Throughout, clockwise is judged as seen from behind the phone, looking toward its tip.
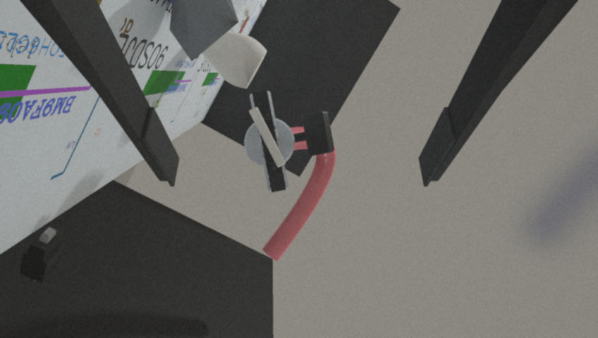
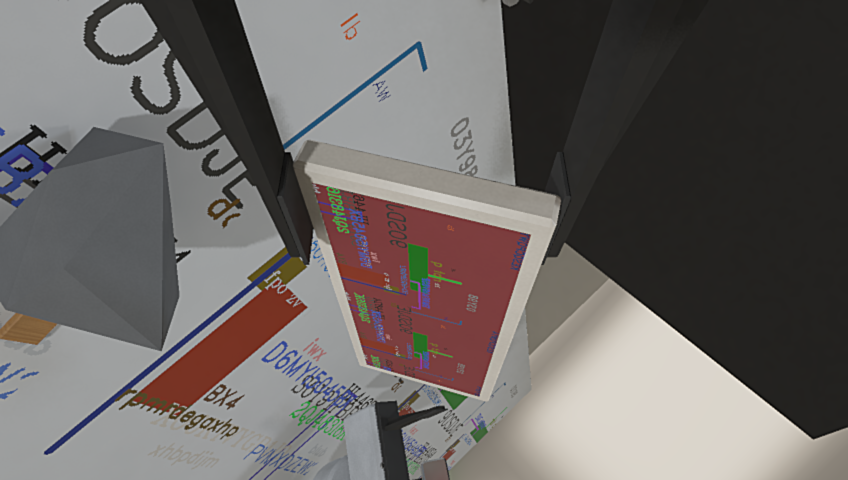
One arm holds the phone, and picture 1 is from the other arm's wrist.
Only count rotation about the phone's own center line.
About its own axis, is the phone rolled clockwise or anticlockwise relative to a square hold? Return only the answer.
Clockwise
